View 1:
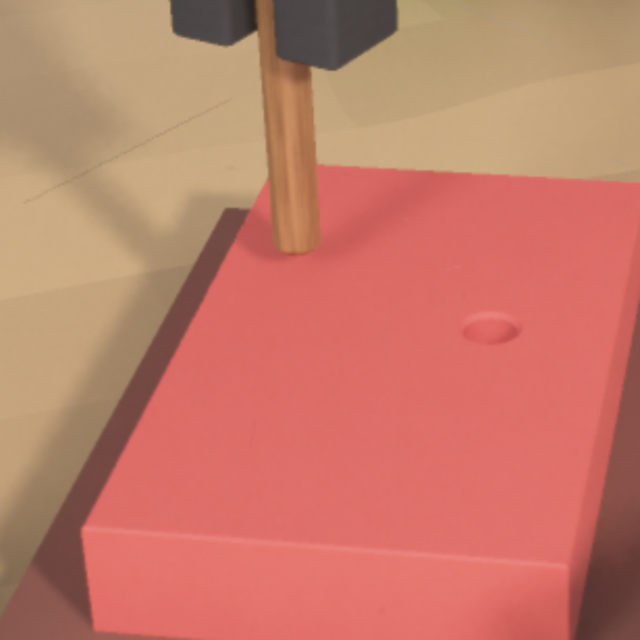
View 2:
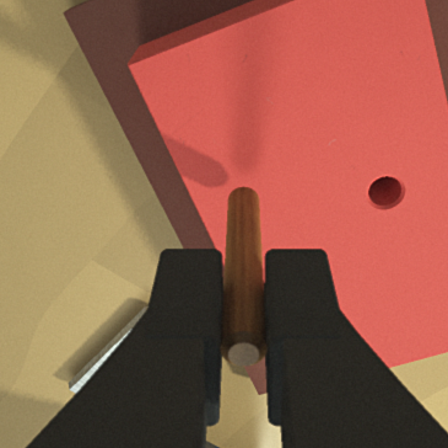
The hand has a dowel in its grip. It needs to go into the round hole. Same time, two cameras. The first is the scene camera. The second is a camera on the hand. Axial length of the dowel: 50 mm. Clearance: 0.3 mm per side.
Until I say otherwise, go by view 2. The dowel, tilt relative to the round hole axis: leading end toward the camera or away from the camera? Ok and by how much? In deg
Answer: 0°

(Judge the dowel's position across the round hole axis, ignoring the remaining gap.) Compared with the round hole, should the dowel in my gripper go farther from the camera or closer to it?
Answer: It should go farther from the camera.

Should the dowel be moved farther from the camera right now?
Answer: Yes
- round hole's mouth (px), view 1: [490, 327]
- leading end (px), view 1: [297, 248]
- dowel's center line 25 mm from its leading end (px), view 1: [287, 94]
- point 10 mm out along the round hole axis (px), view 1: [489, 266]
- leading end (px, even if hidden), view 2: [243, 198]
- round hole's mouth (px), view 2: [385, 192]
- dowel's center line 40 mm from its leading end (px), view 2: [243, 312]
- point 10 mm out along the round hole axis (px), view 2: [395, 213]
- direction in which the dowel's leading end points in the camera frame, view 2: [0.00, -0.48, 0.88]
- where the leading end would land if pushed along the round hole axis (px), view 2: [243, 190]
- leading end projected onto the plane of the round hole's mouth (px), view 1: [299, 272]
